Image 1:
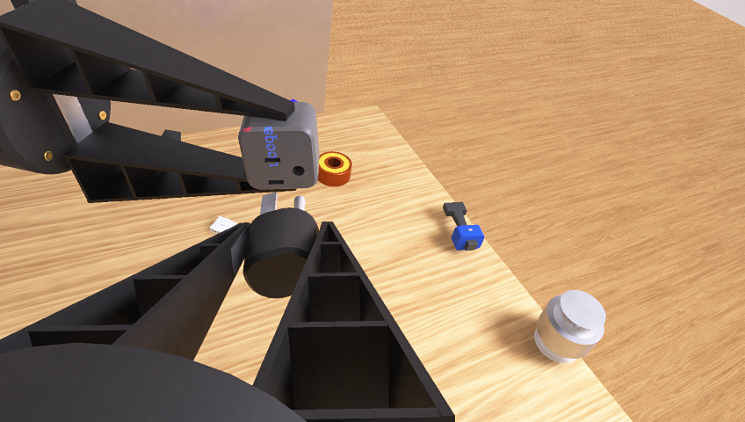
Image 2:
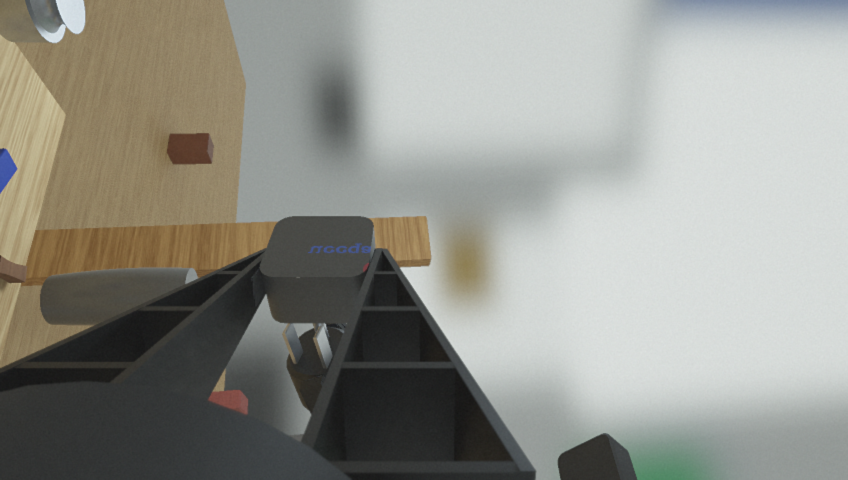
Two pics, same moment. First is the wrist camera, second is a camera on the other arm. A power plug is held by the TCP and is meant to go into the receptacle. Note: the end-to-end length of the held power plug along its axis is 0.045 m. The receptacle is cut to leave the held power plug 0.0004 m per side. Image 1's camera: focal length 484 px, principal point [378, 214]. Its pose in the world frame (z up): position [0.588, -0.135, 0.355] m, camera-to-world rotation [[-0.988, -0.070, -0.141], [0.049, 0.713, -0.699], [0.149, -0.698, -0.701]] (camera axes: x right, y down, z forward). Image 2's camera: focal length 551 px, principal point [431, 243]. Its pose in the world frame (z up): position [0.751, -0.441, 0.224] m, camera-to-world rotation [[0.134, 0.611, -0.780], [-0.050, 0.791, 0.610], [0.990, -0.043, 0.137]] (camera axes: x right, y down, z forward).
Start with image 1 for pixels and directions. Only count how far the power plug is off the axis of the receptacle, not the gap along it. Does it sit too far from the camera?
Yes.

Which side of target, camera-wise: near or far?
Far.

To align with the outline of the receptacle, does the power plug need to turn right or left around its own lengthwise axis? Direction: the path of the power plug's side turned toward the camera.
Right

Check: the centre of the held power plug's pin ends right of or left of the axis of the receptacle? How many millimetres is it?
Right, 2.3 mm

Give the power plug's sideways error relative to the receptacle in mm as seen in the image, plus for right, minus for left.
+2.3 mm

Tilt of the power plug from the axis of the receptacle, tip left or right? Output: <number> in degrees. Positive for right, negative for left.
-2

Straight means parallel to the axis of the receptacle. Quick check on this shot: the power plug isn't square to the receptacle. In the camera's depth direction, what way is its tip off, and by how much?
Away from the camera, 5°

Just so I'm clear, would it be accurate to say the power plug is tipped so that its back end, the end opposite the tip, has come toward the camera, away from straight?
Yes
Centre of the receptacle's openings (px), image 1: [285, 171]
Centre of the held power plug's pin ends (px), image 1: [286, 202]
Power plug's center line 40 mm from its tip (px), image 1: [282, 267]
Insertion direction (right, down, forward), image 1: [-0.06, -0.68, 0.73]
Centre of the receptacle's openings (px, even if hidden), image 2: [312, 288]
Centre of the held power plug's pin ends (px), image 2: [307, 319]
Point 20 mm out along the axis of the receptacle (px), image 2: [319, 327]
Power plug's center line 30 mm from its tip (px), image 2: [324, 366]
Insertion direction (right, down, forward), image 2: [0.00, -0.79, -0.62]
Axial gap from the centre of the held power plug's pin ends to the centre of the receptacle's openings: 17.1 mm
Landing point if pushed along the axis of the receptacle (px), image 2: [301, 285]
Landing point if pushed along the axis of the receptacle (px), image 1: [289, 178]

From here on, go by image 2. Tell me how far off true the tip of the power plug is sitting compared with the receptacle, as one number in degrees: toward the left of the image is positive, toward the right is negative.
5°

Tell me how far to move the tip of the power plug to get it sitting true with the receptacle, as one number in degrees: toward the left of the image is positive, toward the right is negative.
-5°

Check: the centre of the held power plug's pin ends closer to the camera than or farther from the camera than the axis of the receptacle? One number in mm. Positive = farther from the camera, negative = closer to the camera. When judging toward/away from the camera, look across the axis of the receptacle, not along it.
2.6

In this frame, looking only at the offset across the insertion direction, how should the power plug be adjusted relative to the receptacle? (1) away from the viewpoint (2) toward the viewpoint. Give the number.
2
